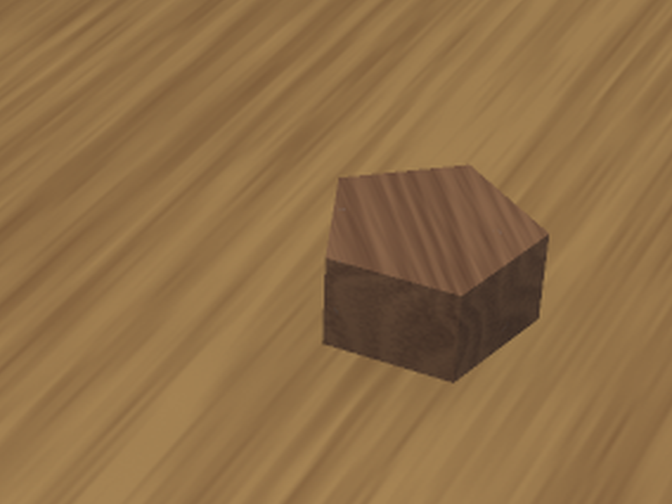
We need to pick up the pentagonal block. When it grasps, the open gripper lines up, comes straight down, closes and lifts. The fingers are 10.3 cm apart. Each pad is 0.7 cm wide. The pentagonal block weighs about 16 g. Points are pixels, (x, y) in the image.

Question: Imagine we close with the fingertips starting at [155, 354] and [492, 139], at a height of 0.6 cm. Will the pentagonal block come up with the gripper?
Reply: No.
